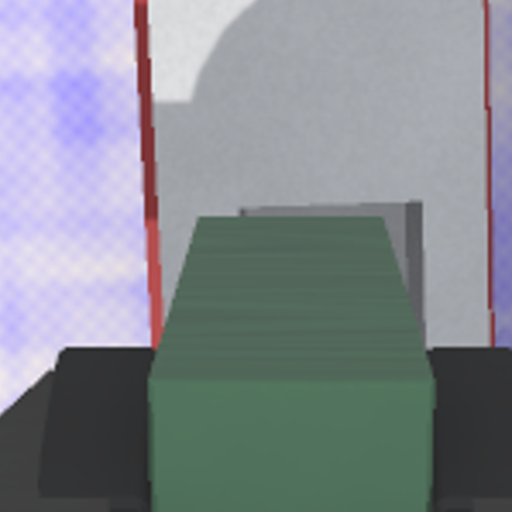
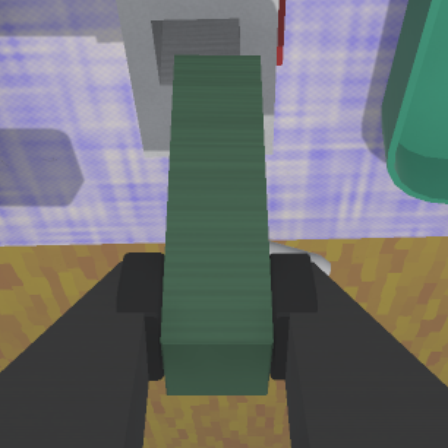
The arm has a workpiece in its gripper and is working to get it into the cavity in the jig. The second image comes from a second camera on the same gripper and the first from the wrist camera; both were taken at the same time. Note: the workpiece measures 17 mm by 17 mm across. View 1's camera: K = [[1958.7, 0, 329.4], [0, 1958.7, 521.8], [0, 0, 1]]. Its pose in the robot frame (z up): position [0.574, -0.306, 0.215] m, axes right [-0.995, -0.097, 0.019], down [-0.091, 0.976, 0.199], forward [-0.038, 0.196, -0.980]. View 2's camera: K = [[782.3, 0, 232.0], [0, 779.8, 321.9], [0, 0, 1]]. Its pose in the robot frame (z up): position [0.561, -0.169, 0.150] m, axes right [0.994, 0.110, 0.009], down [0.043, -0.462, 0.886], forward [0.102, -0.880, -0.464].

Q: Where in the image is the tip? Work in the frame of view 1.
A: x=290, y=307
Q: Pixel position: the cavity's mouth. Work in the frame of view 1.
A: x=333, y=297
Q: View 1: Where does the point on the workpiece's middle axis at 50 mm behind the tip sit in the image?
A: x=291, y=444
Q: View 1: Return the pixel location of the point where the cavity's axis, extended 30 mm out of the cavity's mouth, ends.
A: x=340, y=328
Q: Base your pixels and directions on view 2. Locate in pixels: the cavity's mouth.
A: x=197, y=53
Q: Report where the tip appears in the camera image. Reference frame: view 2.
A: x=217, y=88
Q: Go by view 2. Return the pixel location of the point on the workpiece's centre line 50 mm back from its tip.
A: x=217, y=283
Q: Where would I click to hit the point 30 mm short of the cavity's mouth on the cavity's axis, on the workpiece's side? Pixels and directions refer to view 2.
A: x=196, y=165
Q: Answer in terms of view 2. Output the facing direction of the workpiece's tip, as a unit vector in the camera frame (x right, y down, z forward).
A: [-0.01, -0.84, 0.55]
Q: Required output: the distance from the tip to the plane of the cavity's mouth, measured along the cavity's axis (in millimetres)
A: 10 mm
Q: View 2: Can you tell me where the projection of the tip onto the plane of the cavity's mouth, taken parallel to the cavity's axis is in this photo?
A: x=217, y=53
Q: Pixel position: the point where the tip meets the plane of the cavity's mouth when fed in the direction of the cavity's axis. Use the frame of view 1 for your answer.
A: x=290, y=297
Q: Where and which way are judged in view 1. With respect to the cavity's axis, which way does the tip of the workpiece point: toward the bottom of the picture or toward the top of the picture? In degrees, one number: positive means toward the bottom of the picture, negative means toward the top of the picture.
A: -6
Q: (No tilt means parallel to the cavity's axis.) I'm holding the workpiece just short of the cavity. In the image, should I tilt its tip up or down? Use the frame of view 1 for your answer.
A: Down
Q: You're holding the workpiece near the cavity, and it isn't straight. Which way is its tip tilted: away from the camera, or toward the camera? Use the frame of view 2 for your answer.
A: away
